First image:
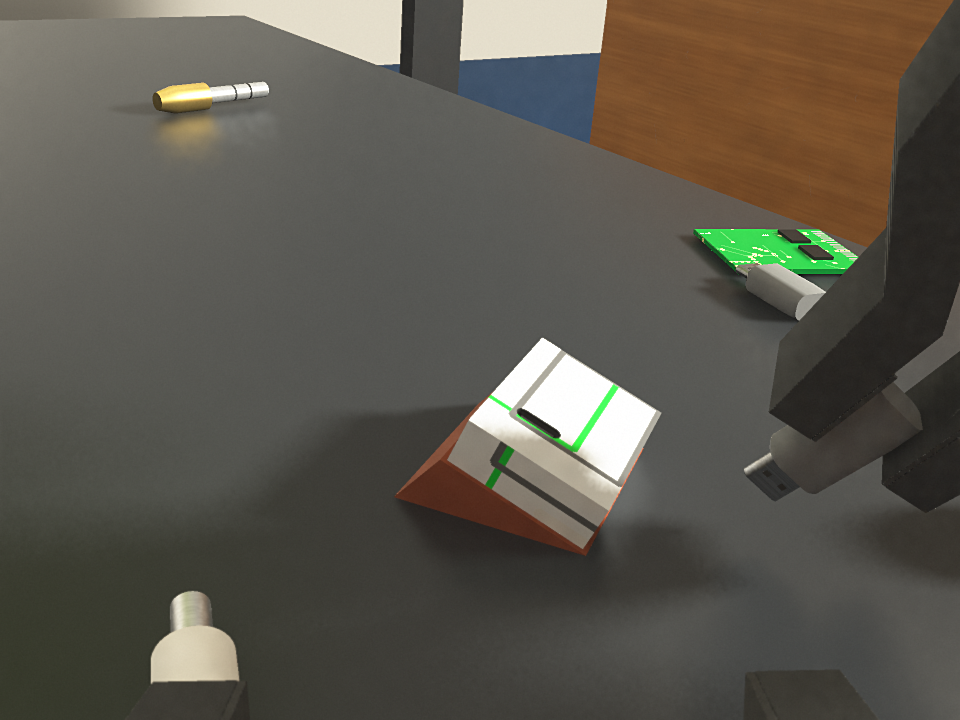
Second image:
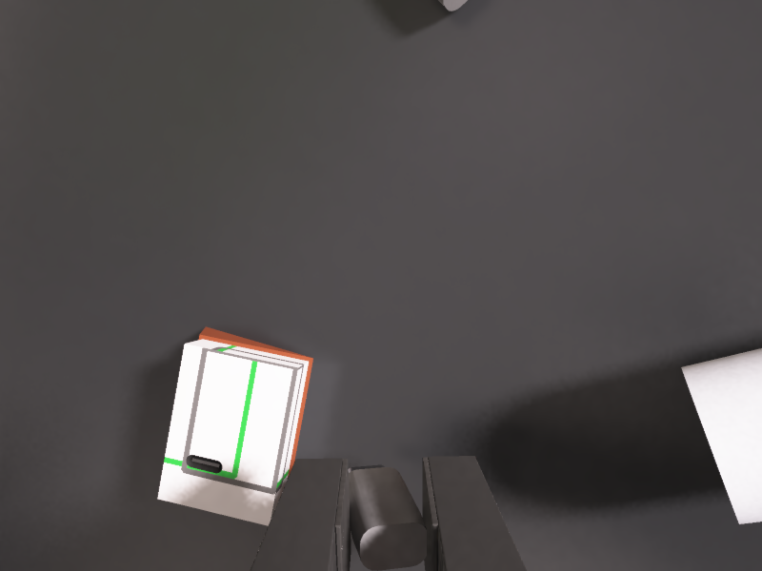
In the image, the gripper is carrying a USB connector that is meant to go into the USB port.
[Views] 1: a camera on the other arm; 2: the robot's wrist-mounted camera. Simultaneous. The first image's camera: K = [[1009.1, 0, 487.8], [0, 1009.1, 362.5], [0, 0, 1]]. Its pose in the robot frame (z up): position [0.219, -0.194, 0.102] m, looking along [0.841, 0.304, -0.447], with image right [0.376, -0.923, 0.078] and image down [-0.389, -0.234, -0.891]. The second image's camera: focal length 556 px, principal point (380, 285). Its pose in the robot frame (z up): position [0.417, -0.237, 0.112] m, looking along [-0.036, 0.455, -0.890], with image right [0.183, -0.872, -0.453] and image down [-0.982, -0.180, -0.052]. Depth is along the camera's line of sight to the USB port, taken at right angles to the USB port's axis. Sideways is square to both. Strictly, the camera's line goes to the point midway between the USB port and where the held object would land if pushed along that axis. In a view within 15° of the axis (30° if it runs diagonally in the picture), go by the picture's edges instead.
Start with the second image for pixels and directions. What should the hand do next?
Swing the USB connector's back end 17.4 degrees left and 4.7 degrees up in the image, pivoting on its tip. Roll it 11.0 degrees clockwise, as seen from its back end. Shift the USB connector 38.5 mm left and 2.5 mm down in the image. Then push it straight in.
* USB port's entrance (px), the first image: (538, 423)
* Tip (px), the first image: (759, 484)
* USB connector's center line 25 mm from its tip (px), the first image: (883, 410)
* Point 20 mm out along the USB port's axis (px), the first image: (591, 334)
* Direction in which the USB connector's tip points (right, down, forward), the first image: [-0.63, 0.54, 0.56]
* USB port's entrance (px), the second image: (204, 463)
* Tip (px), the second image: (366, 471)
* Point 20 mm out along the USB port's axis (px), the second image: (159, 498)
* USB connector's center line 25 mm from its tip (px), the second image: (390, 536)
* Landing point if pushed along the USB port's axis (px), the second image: (370, 459)
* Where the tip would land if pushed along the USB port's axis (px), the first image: (736, 514)
